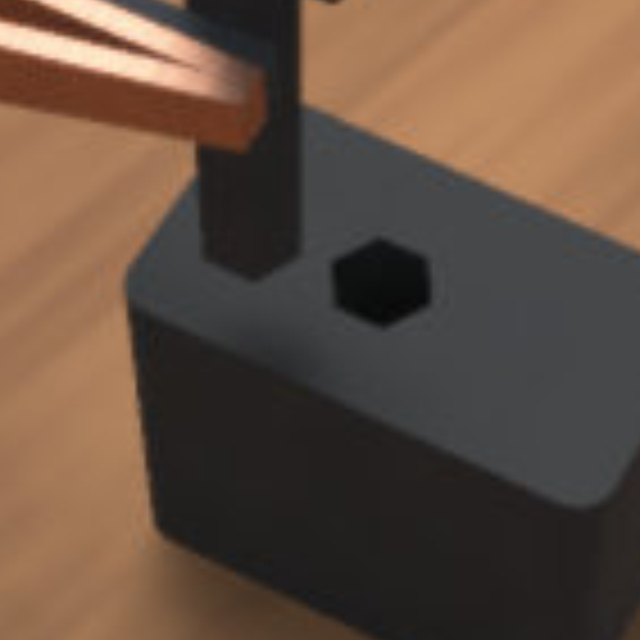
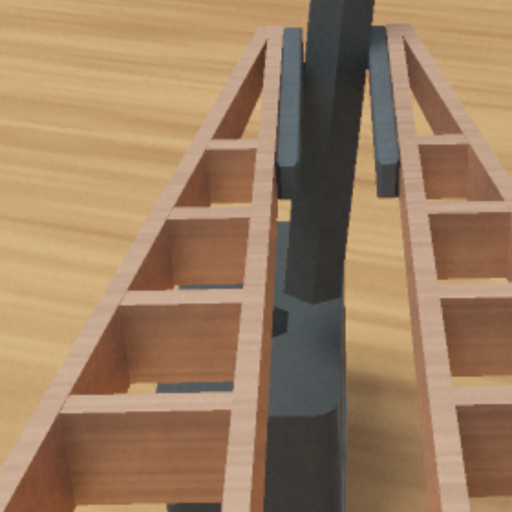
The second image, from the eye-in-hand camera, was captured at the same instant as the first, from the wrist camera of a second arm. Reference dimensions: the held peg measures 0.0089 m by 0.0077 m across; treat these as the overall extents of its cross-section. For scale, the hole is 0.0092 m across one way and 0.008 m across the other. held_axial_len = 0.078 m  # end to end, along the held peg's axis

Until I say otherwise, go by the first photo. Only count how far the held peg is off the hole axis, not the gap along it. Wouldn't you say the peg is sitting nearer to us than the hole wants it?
Yes
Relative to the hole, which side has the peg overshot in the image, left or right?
Left
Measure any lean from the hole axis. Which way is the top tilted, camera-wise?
Toward the camera.
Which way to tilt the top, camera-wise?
Away from the camera.
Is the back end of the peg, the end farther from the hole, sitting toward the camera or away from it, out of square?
Toward the camera
